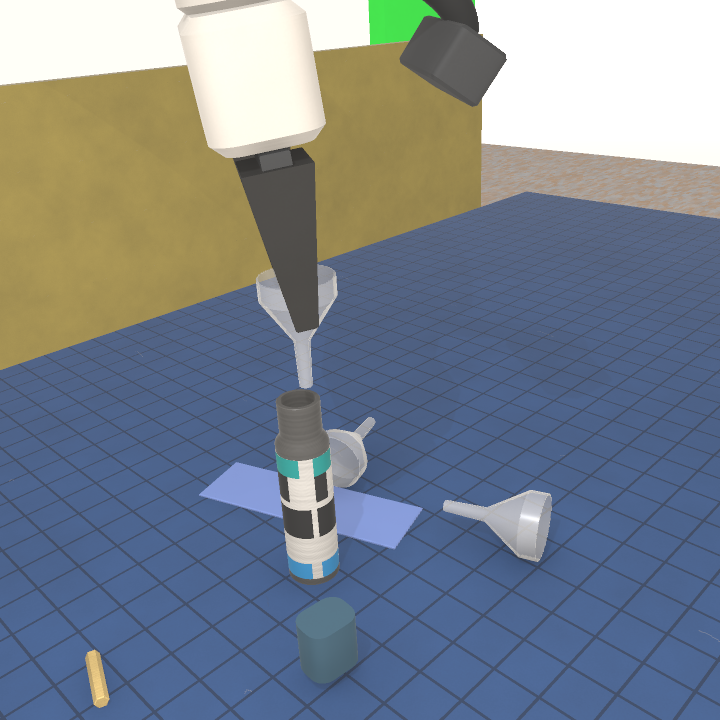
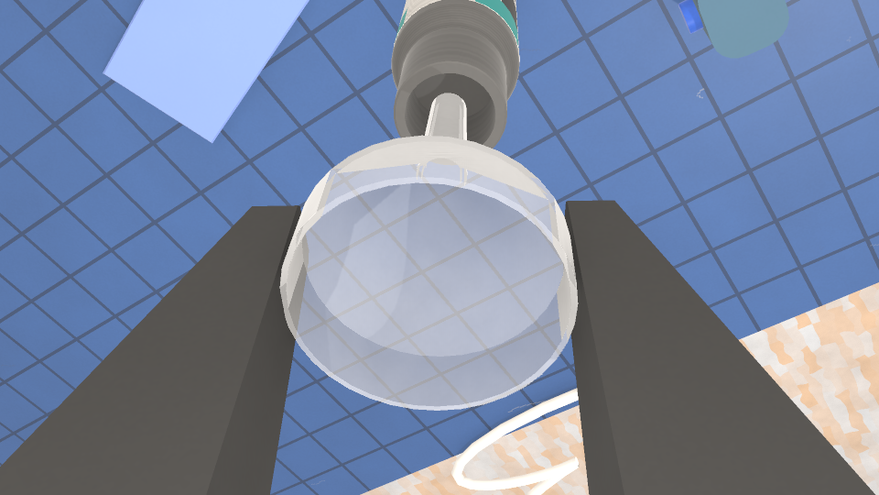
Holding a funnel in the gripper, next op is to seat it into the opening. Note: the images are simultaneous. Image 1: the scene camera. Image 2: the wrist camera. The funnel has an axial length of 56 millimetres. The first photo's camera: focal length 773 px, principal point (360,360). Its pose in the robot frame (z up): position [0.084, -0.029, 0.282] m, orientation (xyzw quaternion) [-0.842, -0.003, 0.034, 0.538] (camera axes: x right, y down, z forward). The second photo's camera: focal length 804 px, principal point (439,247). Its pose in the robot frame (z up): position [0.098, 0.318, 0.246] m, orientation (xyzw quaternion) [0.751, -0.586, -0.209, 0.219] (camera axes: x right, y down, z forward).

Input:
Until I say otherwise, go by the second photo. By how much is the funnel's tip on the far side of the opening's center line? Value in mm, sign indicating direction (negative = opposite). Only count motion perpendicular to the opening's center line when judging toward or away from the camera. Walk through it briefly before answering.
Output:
The second photo: leading end at (448,109), opening at (450,116)
The first photo: leading end at (306,385), opening at (297,398)
Let g be the gap along the axis, d the offset away from the second photo's camera, and s the offset to the right in the second photo
s ≈ -0.4 mm
In the second photo it looks -1.2 mm out along the axis: 0.44 g + 0.9 d = -1.2
In the first photo it looks 6.3 mm out along the axis: 0.89 g + 0.01 d - 0.46 s = 6.3
Solving: g = 6.9 mm, d = -4.7 mm
=> -4.7
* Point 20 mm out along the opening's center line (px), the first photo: (294,362)
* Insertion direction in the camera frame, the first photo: [0.05, 0.91, 0.42]
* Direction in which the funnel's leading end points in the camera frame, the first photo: [0.05, 0.91, 0.42]
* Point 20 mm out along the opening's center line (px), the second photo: (444,167)
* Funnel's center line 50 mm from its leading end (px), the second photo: (431,274)
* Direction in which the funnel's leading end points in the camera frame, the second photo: [0.06, -0.57, 0.82]
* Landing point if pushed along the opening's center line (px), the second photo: (450,93)
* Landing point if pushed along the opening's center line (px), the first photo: (307,397)
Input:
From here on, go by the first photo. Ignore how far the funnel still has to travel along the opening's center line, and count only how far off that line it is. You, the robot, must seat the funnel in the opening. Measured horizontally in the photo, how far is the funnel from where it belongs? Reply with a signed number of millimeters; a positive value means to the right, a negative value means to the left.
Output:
+4.7 mm
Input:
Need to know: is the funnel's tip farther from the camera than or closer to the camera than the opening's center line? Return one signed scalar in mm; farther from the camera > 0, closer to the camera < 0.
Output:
0.3
